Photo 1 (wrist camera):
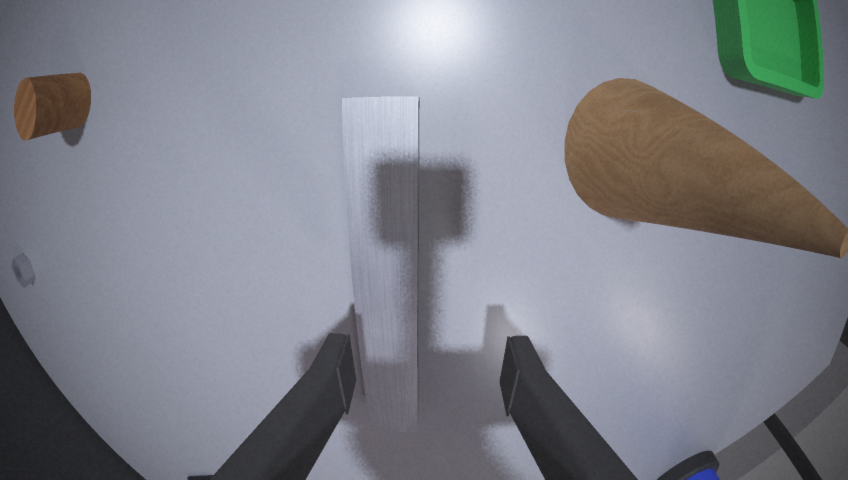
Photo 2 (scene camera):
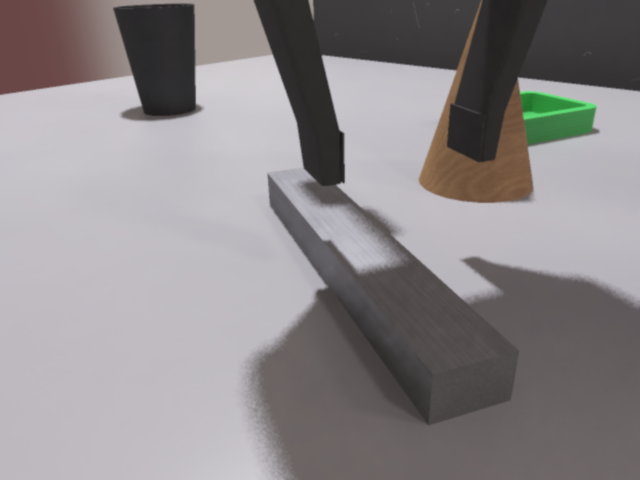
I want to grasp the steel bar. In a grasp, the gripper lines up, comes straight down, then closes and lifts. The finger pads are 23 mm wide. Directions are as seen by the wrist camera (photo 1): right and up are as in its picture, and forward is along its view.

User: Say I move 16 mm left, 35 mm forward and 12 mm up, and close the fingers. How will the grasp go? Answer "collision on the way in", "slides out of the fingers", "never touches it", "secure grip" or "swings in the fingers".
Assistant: secure grip

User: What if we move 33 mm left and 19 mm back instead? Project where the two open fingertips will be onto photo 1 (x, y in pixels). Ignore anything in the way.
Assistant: [249, 368] and [410, 382]

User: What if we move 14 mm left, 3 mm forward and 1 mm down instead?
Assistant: [319, 357] and [464, 362]

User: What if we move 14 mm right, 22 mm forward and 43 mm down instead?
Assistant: [398, 427] and [517, 425]

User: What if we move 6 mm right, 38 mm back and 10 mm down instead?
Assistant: [349, 436] and [548, 434]

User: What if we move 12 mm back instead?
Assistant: [347, 370] and [512, 372]
